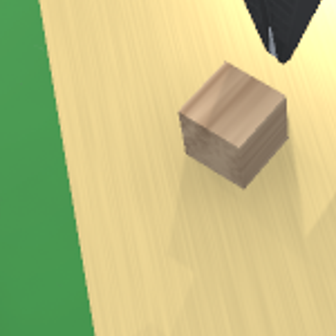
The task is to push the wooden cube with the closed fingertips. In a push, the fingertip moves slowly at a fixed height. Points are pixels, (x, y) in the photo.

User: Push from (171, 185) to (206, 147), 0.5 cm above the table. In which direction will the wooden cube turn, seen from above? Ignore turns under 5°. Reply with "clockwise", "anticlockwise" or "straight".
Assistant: clockwise
